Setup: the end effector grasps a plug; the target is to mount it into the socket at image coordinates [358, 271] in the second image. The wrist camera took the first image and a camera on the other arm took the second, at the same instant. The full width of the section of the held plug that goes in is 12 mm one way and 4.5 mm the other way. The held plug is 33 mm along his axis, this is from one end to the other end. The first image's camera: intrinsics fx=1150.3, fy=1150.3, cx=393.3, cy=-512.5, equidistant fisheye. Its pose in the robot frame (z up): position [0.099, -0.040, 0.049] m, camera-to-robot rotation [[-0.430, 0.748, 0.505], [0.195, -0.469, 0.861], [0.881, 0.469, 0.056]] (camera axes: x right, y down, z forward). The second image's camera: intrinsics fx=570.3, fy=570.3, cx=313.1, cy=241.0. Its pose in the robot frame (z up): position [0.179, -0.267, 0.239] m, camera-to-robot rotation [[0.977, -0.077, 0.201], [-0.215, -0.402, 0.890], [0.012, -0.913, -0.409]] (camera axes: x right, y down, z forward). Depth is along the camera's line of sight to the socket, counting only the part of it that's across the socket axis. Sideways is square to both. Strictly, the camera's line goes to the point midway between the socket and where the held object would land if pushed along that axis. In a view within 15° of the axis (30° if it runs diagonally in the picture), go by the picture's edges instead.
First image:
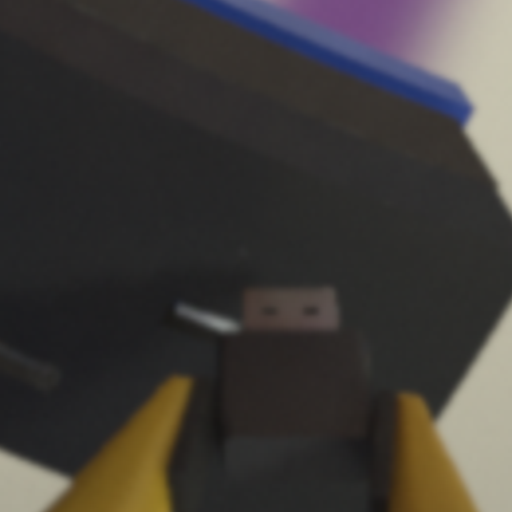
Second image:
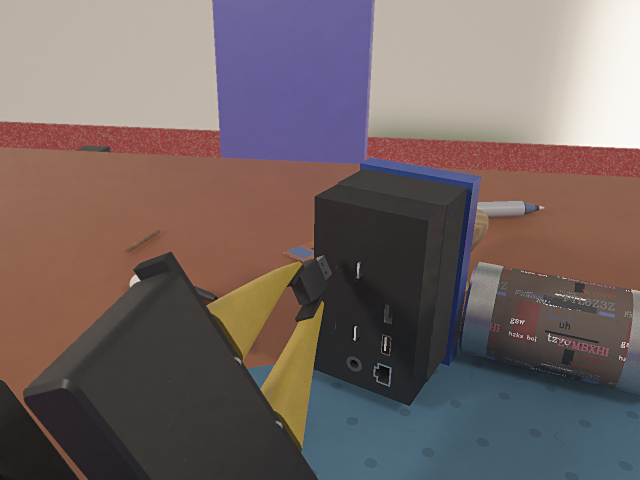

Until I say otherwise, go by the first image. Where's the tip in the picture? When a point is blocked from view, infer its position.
(289, 300)
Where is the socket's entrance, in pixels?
(205, 327)
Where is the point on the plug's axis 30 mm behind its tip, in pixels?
(297, 443)
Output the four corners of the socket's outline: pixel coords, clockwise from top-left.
(172, 298), (252, 329), (237, 354), (158, 323)
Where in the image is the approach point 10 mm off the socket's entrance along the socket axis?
(205, 361)
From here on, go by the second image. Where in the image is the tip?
(325, 265)
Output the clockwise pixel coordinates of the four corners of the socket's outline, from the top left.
(355, 261), (363, 263), (362, 282), (354, 280)
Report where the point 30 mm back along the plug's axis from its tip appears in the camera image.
(302, 288)
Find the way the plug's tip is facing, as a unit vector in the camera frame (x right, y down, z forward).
[0.41, -0.36, 0.83]
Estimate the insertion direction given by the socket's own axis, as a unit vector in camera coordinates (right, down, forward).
[0.52, -0.34, 0.78]
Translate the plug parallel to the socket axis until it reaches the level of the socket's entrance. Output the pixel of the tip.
(335, 257)
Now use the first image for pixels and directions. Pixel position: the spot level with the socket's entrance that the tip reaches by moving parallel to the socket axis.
(282, 261)
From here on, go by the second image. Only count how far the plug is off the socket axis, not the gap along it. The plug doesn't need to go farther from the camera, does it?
No, it doesn't.
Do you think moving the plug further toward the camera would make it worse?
No
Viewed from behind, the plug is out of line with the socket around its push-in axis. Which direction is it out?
Counterclockwise
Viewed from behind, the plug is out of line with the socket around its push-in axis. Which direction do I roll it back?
Clockwise
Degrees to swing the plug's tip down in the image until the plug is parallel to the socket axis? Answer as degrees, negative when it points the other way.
+5
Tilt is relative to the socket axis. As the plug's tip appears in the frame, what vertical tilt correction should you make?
Tip tilted down
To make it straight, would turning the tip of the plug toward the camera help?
Yes
